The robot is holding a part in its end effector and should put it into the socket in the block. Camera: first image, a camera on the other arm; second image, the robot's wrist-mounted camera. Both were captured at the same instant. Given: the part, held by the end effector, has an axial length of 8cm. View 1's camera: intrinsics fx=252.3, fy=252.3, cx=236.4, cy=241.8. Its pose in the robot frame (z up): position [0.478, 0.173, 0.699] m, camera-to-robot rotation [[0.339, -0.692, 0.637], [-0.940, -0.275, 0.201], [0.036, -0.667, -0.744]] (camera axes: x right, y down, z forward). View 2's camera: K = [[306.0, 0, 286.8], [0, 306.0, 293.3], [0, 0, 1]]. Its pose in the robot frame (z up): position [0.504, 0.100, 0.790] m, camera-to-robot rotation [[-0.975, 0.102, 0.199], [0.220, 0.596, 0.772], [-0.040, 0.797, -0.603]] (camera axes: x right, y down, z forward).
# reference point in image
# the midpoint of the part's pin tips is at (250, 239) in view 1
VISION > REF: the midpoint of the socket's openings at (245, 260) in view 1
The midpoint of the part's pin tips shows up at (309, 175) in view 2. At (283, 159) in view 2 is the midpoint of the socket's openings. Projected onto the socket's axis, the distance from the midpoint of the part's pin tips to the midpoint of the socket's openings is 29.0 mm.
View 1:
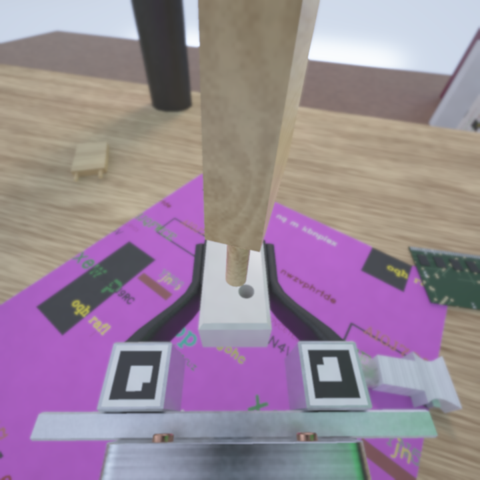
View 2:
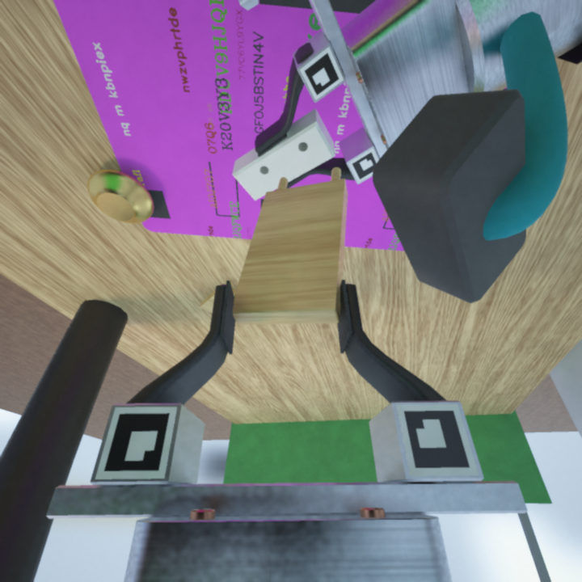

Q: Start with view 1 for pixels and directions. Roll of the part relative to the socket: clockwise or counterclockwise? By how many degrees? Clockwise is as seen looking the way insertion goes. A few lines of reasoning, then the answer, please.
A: Across its tip, its midline runs from (242, 237) to (258, 241)
Matched to the socket, that would run from (242, 239) to (259, 239)
So it's rolled about 16° clockwise
So: 16° clockwise
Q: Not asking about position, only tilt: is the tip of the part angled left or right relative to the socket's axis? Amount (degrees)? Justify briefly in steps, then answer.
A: Tip at (250, 239)
30 mm back along its center line: (269, 94)
If it were straight, that would be at (259, 100)
The difference has a component of 9.8 px right
At about 6.62 px/mm, that's 9.8 / 6.62 = 1.5 mm
Its tail end leans asin(1.5 / 30) = 3° that way, so its tip points left
So: 3° left
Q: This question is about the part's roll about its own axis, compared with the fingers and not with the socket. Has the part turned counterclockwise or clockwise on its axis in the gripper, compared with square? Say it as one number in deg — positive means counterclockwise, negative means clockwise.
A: 17
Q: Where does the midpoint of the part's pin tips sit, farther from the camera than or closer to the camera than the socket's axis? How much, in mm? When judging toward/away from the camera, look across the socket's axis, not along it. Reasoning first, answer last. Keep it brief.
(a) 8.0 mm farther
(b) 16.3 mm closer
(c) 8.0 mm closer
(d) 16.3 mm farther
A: View 1: tip at (250, 239), socket at (245, 260)
View 2: tip at (309, 175), socket at (283, 159)
Let g be the gap along the axis, d the offset away from view 1's camera, and s the offset to the right in view 1
s ≈ 1.2 mm
In view 1 it looks 4.9 mm out along the axis: 0.61 g + 0.79 d - 0.01 s = 4.9
In view 2 it looks 13.2 mm across the axis (right is positive): -0.85 d - 0.53 s = 13.2
Solving: g = 29.1 mm, d = -16.3 mm
So: b
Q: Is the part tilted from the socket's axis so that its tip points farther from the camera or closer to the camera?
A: closer
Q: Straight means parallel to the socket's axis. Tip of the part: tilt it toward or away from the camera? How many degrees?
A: Away, 7°
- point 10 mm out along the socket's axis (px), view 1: (246, 241)
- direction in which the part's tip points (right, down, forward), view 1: [-0.06, 0.75, 0.66]
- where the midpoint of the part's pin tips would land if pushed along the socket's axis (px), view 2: (308, 143)
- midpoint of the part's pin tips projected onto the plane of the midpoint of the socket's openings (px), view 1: (246, 300)
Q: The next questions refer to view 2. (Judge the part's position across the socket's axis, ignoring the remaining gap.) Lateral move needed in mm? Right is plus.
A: -13.9 mm
